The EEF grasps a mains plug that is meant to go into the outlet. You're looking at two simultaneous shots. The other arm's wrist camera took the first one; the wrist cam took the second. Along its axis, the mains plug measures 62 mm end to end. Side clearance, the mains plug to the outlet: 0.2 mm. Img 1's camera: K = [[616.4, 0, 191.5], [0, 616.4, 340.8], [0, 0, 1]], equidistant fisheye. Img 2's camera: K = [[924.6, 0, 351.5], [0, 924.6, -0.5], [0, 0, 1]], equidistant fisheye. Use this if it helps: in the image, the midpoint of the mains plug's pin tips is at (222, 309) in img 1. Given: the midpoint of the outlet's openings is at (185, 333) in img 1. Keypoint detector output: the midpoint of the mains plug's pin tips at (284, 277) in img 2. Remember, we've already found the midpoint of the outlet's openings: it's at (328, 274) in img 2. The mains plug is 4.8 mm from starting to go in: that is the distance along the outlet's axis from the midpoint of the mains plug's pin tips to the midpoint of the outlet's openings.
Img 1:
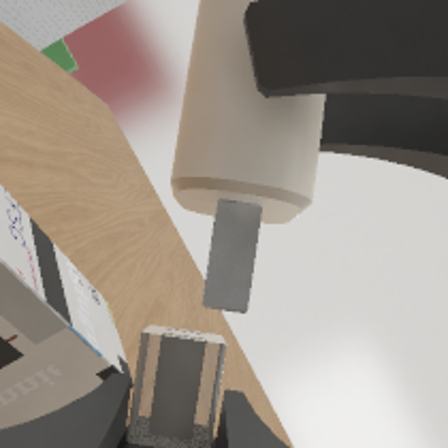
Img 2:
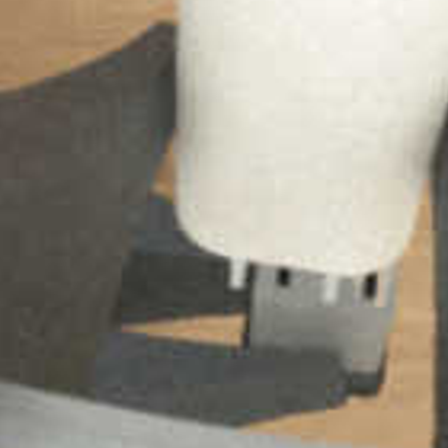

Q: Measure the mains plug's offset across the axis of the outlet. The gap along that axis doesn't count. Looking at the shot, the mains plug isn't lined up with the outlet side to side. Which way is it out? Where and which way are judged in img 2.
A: Left
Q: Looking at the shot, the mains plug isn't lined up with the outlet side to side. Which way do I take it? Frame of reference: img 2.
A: Right
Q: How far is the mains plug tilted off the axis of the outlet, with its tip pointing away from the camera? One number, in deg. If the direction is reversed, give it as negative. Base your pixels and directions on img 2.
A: 0
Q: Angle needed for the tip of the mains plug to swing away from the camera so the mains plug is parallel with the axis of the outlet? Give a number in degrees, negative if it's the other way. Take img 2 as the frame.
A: 0
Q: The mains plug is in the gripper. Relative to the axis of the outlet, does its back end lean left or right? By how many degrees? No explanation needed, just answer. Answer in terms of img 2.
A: 0 deg
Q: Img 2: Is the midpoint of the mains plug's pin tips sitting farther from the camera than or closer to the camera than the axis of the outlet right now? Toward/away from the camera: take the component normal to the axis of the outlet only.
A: Closer
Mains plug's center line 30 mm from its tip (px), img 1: (250, 117)
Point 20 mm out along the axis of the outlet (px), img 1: (203, 210)
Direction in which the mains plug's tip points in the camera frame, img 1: [-0.14, 0.99, 0.07]
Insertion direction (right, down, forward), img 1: [-0.14, 0.99, 0.07]
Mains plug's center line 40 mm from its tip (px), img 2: (315, 65)
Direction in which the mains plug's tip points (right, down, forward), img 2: [-0.13, 0.79, 0.60]
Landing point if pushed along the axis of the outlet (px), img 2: (282, 296)
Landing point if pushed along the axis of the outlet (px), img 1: (218, 341)
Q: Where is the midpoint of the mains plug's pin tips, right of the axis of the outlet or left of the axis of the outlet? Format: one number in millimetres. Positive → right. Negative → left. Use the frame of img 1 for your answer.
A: 5
